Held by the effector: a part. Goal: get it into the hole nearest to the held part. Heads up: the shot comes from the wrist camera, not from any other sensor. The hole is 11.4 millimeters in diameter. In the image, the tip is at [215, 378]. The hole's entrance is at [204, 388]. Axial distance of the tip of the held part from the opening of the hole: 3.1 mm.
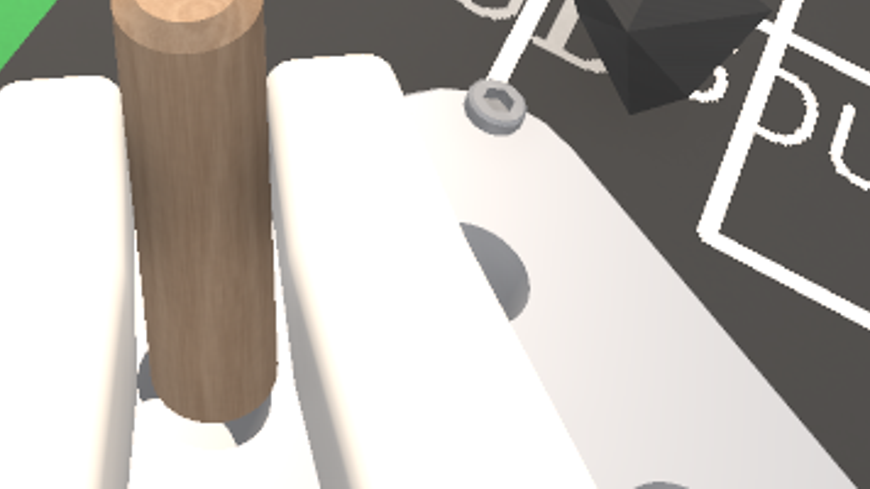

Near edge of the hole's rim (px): [180, 442]
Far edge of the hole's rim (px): [226, 337]
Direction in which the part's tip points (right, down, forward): [0.03, 0.74, 0.67]
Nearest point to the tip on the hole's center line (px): [213, 367]
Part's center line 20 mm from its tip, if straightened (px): [281, 227]
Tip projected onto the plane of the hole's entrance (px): [205, 399]
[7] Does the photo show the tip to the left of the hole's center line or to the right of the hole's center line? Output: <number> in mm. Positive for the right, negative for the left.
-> +0.4
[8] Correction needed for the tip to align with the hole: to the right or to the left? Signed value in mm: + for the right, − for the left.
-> -0.4
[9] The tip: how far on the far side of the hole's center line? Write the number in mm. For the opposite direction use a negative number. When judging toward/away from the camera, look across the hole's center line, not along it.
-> -0.9
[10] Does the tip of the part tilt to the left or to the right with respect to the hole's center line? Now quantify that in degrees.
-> 15.7 deg right
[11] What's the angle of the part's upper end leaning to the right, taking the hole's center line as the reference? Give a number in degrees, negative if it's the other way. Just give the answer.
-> -15.7
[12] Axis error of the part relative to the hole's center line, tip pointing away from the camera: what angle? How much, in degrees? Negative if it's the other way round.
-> +6.1
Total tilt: 16.8 deg
